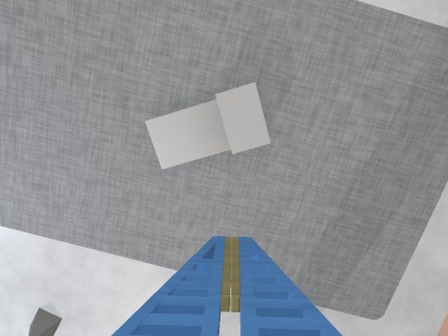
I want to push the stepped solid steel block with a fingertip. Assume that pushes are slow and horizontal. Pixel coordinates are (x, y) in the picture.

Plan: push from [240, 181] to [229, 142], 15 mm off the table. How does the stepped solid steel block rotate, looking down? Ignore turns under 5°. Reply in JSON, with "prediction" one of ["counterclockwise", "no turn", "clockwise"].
{"prediction": "no turn"}
